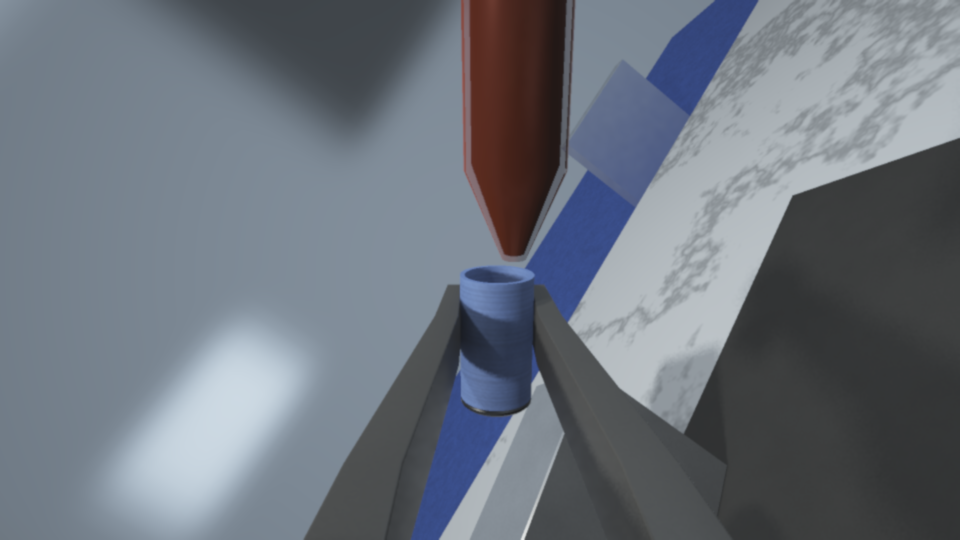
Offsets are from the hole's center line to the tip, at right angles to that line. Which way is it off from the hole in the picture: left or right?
Right
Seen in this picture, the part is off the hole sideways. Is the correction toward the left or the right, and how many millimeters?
Toward the left, 3.3 mm
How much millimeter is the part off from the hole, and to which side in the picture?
3.3 mm to the right
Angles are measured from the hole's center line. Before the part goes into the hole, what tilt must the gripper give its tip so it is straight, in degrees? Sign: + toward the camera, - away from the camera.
+5°
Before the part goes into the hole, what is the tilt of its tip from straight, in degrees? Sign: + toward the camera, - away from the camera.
-5°
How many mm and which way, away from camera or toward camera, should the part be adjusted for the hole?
67.2 mm away from the camera.
